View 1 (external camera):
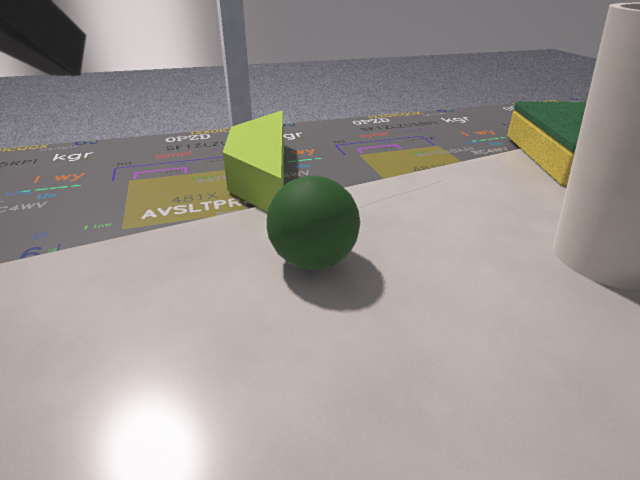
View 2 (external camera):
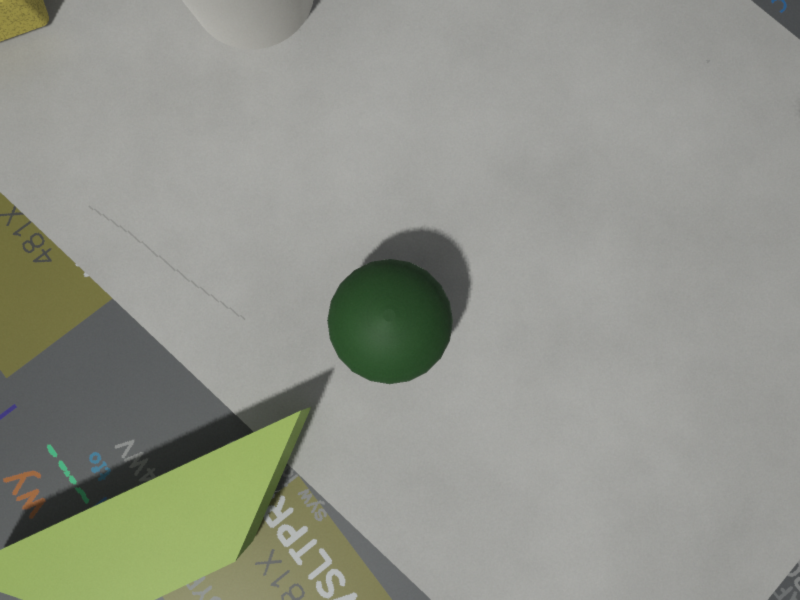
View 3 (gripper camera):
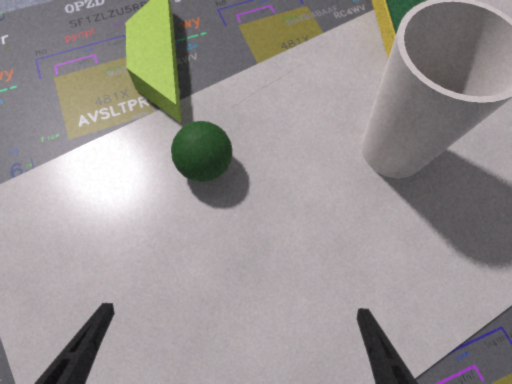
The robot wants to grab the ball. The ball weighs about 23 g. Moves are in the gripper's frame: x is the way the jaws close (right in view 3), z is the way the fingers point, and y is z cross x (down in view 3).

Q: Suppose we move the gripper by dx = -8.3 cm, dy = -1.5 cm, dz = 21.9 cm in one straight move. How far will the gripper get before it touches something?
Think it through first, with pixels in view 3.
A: Path of the gripper's tip: [235, 310] to [150, 108]
Height above the table: 11.0 cm to -1.9 cm
After 15.3 cm, a finger hits the ball at [231, 151].
Answer: About 15.3 cm

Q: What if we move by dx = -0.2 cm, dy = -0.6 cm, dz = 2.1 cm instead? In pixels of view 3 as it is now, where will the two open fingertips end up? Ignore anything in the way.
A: [125, 258] and [343, 263]

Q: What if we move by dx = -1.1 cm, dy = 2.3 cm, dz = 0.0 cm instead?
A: [94, 352] and [321, 357]

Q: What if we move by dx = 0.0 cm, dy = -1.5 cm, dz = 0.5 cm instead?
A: [112, 266] and [360, 271]

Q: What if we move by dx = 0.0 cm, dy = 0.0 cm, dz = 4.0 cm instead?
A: [143, 244] and [336, 248]
